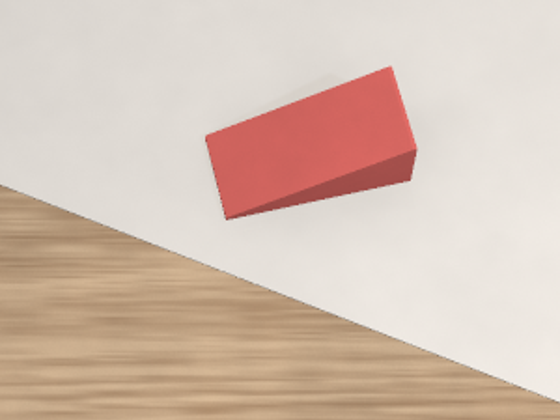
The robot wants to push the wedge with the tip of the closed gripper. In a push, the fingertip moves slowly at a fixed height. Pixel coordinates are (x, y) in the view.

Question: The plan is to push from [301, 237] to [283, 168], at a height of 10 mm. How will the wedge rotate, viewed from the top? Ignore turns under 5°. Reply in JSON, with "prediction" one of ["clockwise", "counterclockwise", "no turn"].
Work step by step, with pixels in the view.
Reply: In the view, it goes mostly up.
The center of mass is at [334, 143].
The push's line passes left of the center of mass.
Pushing up, left of the center of mass, turns it clockwise.
Answer: {"prediction": "clockwise"}
